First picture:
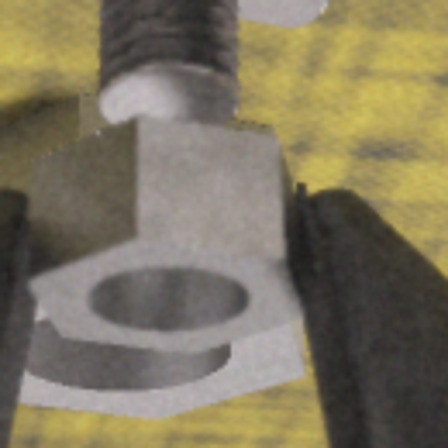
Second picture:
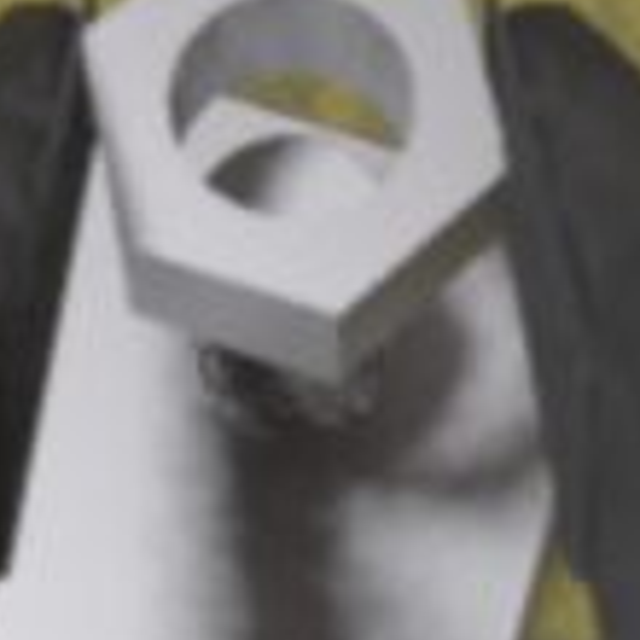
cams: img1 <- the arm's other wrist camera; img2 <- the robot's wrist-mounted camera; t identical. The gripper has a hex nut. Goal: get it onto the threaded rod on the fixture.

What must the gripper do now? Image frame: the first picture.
It's lined up and straight, so slide it straight on.
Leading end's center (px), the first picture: [167, 178]
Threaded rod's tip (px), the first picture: [169, 107]
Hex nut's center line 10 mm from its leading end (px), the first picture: [168, 297]
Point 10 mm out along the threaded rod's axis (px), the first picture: [169, 220]
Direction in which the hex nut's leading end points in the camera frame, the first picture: [0.00, -0.82, 0.57]
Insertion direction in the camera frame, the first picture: [0.00, -0.82, 0.57]
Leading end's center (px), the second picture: [292, 180]
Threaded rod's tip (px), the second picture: [290, 229]
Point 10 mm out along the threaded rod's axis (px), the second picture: [290, 155]
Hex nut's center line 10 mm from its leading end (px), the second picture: [291, 101]
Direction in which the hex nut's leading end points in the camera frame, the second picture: [0.00, 0.57, 0.82]
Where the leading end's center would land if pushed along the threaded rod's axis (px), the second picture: [292, 226]
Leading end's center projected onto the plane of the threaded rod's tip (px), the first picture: [167, 108]

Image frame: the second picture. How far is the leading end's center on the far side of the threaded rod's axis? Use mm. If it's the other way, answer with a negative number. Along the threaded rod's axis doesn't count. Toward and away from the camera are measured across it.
0.1

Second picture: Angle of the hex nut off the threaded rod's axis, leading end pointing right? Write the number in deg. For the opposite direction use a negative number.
0
